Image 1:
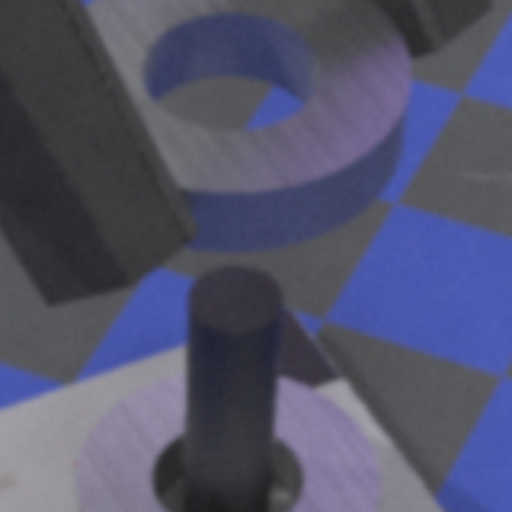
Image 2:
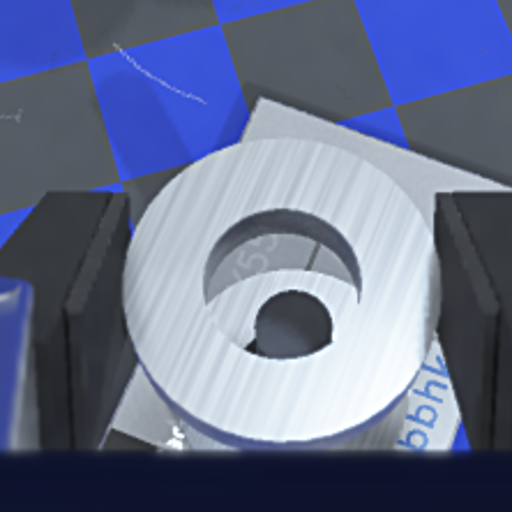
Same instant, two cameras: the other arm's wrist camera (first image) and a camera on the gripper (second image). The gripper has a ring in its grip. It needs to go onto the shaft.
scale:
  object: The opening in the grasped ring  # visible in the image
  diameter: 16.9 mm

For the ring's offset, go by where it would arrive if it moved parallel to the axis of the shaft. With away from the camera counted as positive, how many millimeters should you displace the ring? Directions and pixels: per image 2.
3.0 mm
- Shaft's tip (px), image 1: (235,298)
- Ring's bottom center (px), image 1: (228,133)
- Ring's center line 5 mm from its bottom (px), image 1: (230,90)
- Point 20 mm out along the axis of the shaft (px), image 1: (242,137)
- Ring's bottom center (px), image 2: (282,304)
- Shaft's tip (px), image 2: (293,327)
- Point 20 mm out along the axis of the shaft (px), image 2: (295,273)
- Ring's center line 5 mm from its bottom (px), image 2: (282,289)
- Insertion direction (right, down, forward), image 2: [0.00, 0.38, 0.92]
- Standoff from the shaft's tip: 17.9 mm
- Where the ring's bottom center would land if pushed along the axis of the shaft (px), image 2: (282,350)
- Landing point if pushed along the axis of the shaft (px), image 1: (223,278)
